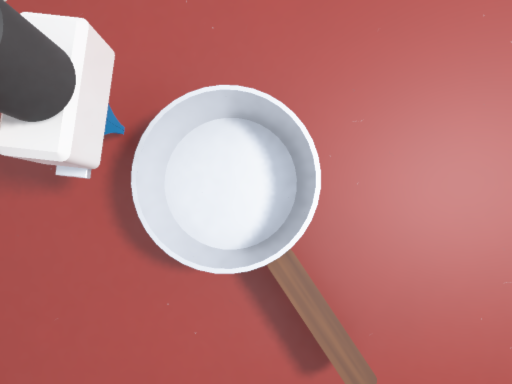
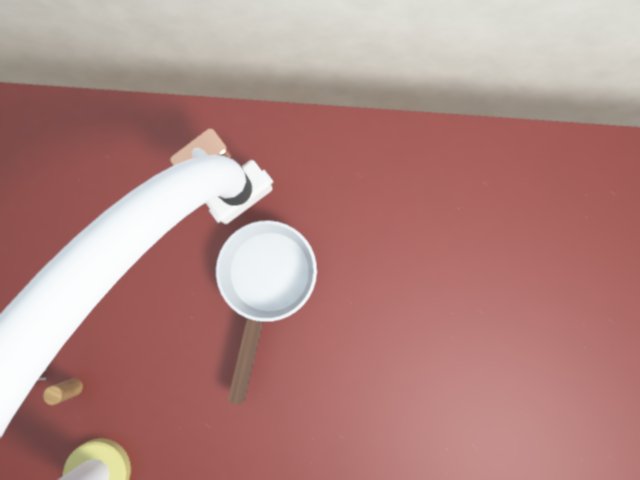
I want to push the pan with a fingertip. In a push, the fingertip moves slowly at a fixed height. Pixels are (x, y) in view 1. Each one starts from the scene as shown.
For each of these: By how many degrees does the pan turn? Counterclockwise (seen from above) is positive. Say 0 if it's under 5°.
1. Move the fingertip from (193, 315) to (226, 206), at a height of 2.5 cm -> 0
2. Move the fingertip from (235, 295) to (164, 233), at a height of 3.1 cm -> -22
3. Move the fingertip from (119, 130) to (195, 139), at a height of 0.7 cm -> -10
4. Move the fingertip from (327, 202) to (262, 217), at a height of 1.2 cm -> -11
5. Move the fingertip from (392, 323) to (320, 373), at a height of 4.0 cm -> -13
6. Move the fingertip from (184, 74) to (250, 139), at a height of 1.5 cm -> -23
